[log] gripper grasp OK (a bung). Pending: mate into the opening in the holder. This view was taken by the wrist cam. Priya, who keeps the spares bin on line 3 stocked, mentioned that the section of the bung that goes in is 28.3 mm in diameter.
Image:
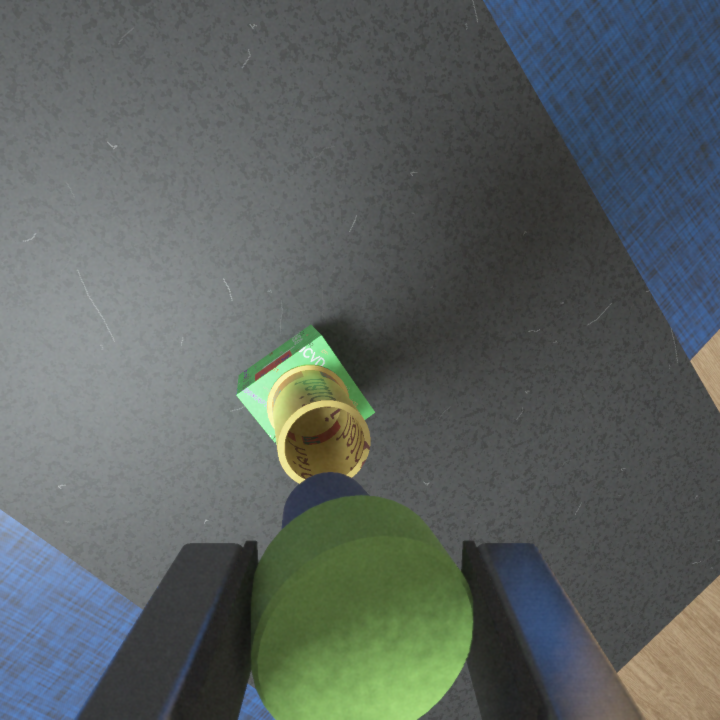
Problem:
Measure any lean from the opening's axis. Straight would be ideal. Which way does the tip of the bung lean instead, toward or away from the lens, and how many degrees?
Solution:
Away from the lens, 2°

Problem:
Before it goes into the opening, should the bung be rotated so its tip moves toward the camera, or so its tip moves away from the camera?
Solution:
It should be rotated so its tip moves toward the camera.

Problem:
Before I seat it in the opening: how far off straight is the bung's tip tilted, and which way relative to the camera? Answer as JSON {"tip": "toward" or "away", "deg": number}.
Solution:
{"tip": "away", "deg": 2}

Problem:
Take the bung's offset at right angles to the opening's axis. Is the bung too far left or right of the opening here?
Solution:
left
